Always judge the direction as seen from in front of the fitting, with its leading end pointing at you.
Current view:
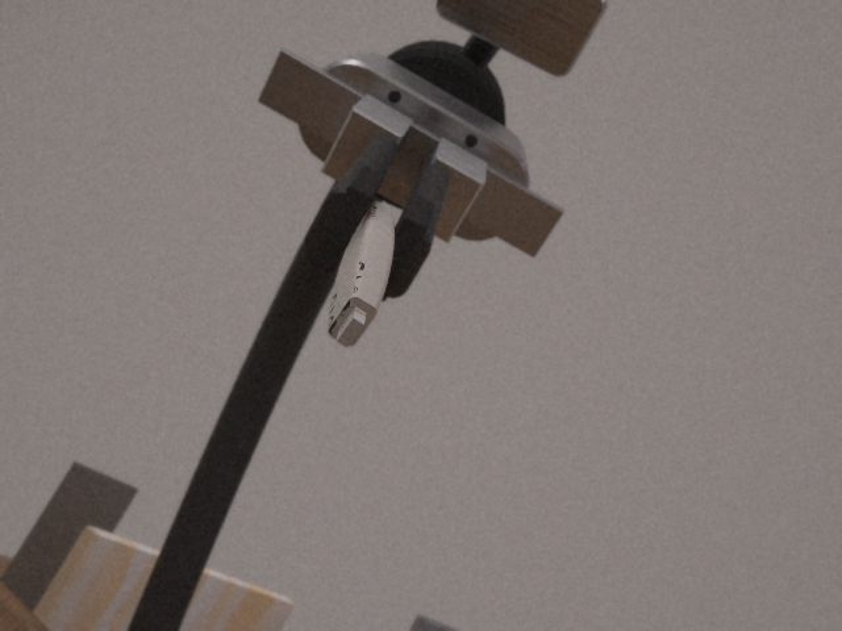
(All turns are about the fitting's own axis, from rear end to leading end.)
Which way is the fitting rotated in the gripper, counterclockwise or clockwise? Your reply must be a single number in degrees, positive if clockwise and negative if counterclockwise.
5
